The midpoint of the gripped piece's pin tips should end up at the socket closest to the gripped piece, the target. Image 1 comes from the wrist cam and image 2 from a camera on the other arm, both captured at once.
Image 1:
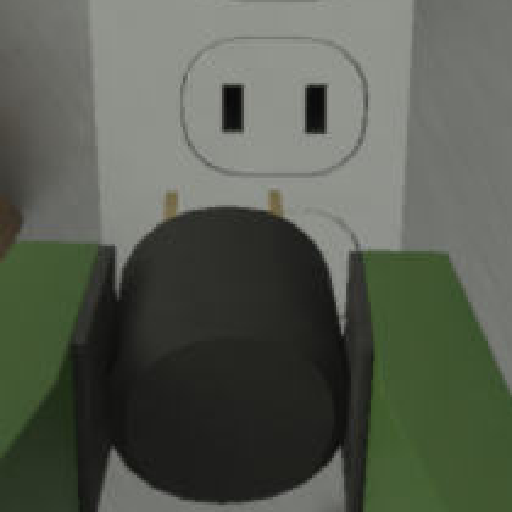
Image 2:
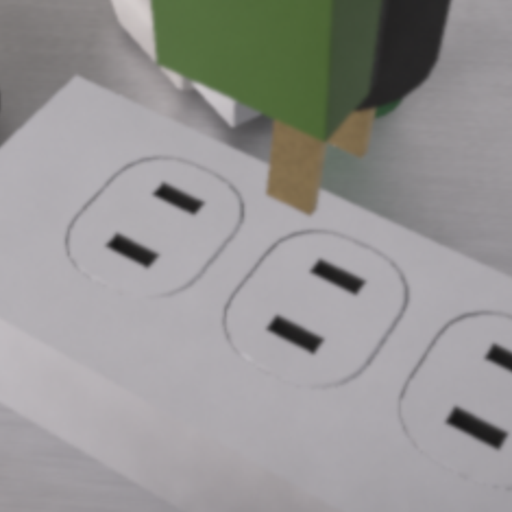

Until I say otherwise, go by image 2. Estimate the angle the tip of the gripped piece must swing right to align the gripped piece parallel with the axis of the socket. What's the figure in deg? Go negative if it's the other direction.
2
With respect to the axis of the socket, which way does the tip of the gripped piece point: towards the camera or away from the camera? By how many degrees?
4° towards
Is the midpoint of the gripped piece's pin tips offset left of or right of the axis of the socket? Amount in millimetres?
2.0 mm left
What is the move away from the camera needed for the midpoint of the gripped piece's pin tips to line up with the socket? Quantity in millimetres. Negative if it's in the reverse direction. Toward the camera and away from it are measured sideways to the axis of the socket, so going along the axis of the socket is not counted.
5.9
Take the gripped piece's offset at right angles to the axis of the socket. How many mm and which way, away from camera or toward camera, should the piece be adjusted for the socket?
5.9 mm away from the camera.
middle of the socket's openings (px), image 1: (274, 109)
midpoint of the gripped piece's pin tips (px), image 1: (222, 212)
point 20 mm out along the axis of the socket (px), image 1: (273, 163)
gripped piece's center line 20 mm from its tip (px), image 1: (225, 296)
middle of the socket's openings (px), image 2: (316, 304)
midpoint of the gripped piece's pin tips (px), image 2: (317, 175)
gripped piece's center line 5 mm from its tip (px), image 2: (321, 144)
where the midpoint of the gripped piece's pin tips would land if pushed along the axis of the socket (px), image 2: (299, 335)
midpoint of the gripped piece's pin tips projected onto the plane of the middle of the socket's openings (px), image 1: (234, 112)
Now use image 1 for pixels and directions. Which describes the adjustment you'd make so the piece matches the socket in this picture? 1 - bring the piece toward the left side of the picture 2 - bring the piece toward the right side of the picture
2
